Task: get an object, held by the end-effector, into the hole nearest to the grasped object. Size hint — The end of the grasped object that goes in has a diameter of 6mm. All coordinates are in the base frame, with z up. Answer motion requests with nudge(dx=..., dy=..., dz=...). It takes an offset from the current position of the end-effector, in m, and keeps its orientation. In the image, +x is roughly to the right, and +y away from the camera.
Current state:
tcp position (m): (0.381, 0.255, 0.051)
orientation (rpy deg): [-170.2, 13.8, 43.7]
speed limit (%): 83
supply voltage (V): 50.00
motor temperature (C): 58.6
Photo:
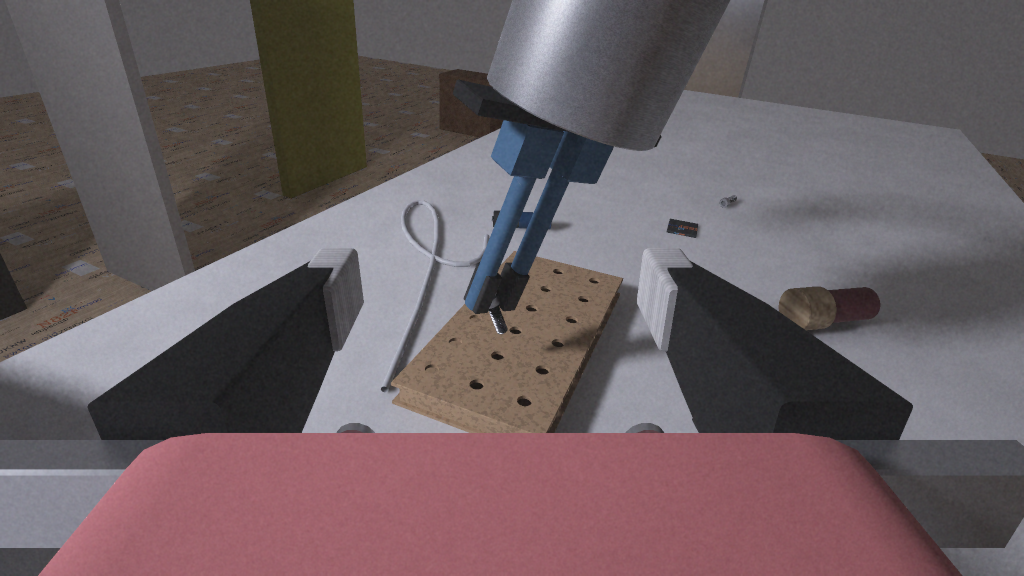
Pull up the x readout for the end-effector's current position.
0.381
